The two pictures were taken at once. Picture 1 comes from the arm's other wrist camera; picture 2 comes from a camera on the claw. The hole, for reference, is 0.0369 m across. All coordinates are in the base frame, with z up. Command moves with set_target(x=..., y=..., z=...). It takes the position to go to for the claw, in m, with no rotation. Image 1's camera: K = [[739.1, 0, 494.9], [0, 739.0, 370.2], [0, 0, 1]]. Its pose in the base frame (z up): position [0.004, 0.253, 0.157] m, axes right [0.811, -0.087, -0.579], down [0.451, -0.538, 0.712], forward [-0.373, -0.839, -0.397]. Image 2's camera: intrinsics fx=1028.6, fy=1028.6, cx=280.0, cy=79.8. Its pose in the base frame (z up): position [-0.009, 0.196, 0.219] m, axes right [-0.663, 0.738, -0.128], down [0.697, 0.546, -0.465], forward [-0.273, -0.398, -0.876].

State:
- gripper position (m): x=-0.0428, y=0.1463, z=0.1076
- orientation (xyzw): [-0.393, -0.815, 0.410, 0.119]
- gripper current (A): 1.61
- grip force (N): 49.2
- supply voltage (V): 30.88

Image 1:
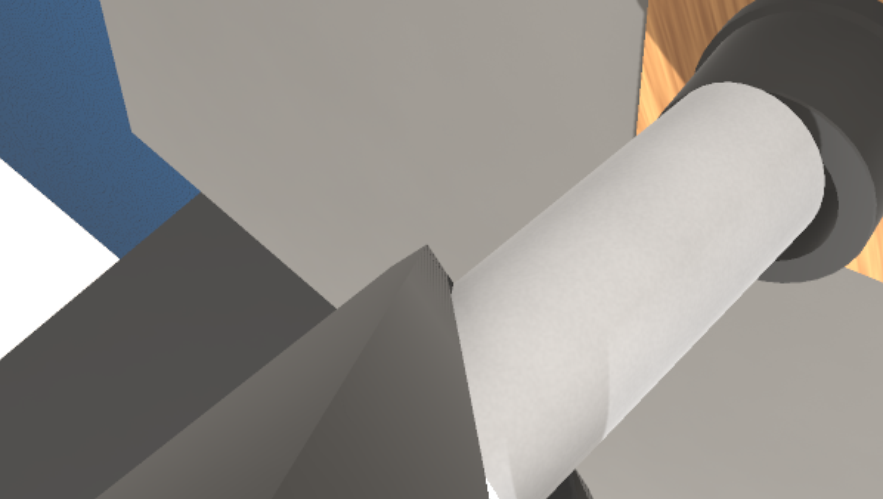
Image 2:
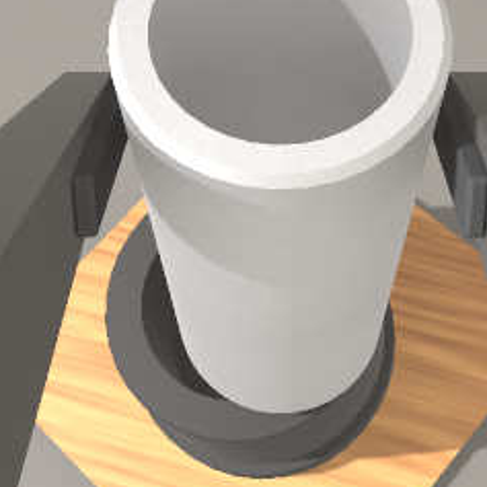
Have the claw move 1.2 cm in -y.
set_target(x=-0.0428, y=0.1343, z=0.1076)
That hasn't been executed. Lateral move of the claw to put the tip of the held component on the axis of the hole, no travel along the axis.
set_target(x=-0.0400, y=0.1382, z=0.1076)
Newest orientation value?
[-0.393, -0.815, 0.410, 0.119]
